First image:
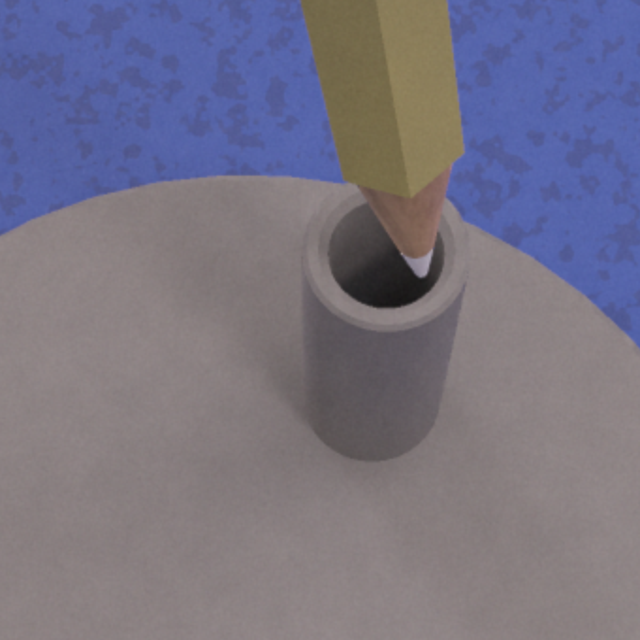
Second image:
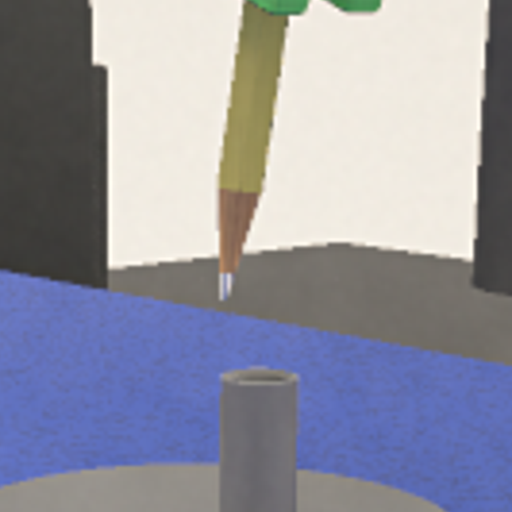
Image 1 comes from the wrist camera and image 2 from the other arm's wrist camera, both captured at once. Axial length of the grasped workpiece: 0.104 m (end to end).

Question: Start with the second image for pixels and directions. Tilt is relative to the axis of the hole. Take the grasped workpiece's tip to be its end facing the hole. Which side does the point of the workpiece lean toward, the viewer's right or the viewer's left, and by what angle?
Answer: The viewer's left, 7.7°

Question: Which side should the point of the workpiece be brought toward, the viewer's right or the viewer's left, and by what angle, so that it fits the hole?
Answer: The viewer's right, 7.7°

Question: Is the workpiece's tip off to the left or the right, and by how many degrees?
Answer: The left, 7.7°

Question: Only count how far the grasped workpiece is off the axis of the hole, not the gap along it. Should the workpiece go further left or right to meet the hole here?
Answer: right

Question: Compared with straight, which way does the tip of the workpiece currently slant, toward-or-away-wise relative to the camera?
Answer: Toward the camera

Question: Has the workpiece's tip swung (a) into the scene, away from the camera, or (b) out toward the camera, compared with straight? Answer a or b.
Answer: b

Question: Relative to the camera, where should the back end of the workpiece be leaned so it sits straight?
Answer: Toward the camera

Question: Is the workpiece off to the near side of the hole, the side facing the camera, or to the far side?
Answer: far
